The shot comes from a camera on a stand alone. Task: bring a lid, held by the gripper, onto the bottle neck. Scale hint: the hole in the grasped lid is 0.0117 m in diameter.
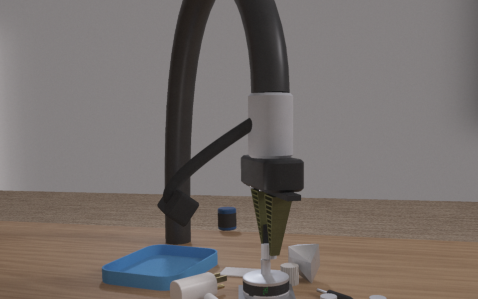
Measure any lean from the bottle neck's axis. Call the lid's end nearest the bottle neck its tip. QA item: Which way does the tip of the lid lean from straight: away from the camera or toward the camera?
The tip leans 8° toward the camera.

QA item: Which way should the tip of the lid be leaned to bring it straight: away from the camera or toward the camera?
The tip should be leaned 8° away from the camera.

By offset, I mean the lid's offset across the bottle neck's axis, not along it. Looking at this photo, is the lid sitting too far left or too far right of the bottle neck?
It's sitting too far right.

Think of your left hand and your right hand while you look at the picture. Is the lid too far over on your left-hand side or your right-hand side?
It's too far over on the right-hand side.
